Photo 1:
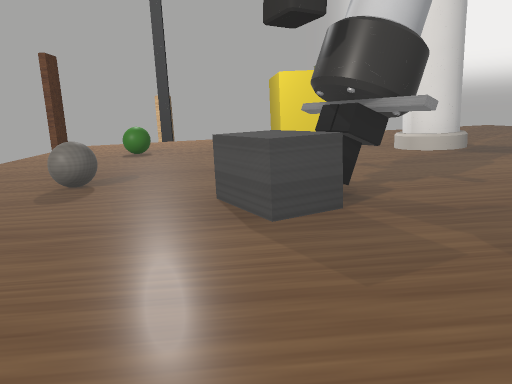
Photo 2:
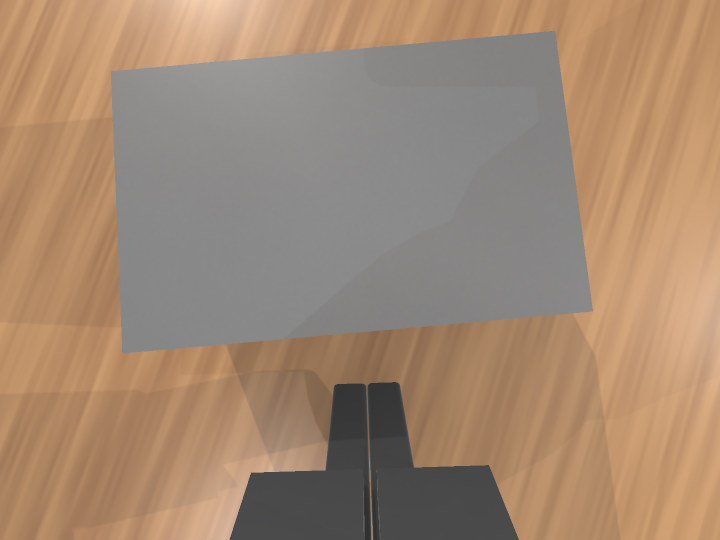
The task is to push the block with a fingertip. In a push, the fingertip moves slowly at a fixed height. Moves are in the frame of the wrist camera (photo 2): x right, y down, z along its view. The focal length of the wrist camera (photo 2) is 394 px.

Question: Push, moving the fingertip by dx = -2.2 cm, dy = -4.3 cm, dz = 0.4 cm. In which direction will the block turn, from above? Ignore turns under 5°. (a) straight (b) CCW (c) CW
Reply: c

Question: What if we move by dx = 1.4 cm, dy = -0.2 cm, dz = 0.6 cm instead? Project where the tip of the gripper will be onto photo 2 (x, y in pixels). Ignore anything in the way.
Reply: (420, 398)

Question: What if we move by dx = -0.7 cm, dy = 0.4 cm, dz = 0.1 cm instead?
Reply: (339, 427)
